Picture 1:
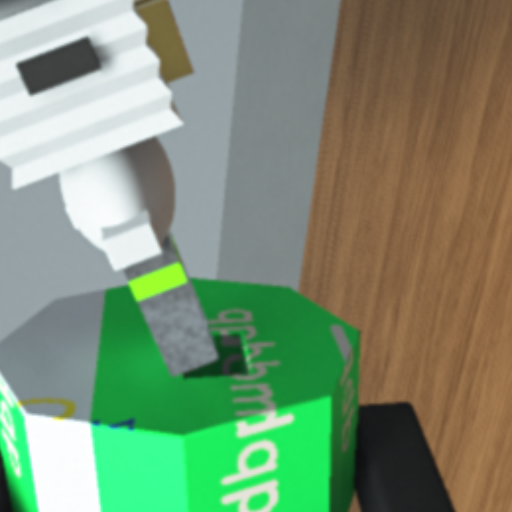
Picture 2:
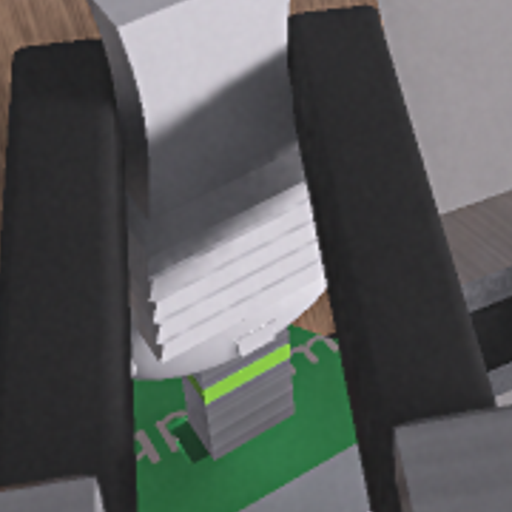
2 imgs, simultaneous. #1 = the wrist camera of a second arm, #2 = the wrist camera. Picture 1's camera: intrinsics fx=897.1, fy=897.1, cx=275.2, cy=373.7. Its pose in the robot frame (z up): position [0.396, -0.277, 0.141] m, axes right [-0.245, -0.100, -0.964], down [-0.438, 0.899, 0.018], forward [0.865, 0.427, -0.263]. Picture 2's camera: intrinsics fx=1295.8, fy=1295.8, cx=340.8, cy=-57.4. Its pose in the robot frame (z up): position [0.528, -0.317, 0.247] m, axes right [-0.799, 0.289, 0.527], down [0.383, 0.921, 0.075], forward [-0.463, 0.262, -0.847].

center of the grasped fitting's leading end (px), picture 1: (190, 348)
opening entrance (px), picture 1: (214, 352)
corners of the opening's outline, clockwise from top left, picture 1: (183, 334), (240, 330), (249, 372), (186, 376)
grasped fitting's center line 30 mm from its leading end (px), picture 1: (84, 102)
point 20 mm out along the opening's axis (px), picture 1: (207, 186)
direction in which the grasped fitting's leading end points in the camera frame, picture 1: [0.30, 0.80, 0.52]
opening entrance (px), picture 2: (227, 417)
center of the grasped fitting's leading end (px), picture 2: (242, 419)
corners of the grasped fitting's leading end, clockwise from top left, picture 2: (191, 424), (267, 381), (292, 415), (215, 460)
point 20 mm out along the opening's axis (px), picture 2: (179, 274)
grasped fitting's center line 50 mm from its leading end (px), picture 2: (202, 81)
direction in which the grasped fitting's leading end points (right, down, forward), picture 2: [0.03, 0.82, 0.58]
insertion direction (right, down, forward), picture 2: [0.23, 0.91, 0.35]
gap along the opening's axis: 1.2 mm
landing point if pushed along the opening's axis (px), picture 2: (244, 427)
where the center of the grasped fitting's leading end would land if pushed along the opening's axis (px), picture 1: (190, 357)
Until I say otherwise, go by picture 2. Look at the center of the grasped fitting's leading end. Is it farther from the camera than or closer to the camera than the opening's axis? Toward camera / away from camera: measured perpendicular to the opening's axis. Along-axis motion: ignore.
closer
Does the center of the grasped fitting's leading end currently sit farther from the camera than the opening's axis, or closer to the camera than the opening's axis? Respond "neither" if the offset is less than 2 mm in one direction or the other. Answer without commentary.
closer
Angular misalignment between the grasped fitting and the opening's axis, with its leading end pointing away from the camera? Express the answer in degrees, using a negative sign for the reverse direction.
17
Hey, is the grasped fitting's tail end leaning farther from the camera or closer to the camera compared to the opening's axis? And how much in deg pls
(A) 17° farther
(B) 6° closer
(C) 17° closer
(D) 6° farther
C
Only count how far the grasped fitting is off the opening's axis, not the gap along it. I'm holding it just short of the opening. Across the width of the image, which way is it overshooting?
To the right.
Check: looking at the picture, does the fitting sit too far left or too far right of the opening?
Too far right
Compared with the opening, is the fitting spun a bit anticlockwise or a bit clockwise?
anticlockwise
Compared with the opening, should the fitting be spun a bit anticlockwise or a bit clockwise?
clockwise
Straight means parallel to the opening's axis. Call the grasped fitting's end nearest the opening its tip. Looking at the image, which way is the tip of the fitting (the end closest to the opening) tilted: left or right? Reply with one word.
left
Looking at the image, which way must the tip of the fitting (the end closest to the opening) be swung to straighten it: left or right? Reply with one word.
right
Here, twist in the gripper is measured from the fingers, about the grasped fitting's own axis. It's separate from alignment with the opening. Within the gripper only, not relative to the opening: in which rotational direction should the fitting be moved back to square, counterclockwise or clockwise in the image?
Clockwise
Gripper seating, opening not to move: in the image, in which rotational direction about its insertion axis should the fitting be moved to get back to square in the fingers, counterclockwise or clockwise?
Clockwise
